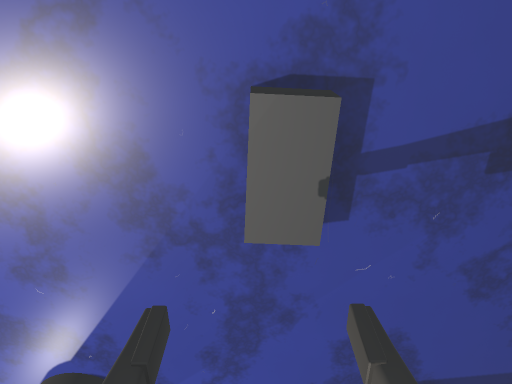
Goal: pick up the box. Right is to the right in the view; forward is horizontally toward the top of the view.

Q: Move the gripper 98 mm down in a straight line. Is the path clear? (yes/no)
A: no
